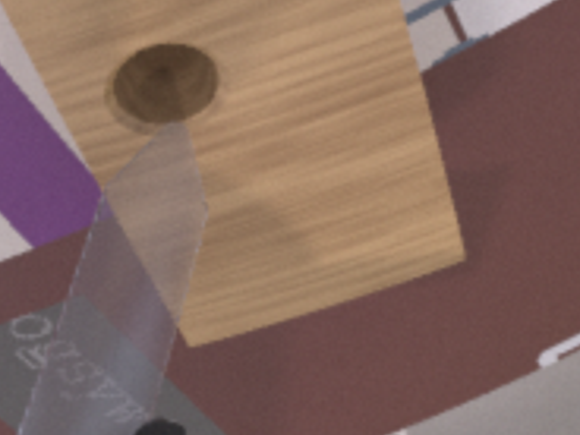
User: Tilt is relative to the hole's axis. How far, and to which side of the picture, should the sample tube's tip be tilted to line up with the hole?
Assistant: 19° to the left
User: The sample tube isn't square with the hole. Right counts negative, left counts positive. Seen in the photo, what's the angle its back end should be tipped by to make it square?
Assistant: -19°
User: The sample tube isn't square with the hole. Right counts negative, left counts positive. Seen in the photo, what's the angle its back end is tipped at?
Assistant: 19°
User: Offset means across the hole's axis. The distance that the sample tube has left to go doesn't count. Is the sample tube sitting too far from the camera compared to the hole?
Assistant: Yes
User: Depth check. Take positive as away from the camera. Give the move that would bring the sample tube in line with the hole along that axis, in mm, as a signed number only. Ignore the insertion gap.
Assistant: -1
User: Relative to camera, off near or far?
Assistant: Far
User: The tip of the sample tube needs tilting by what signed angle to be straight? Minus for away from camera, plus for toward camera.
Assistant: -9°
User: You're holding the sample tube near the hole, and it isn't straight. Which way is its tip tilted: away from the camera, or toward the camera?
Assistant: toward
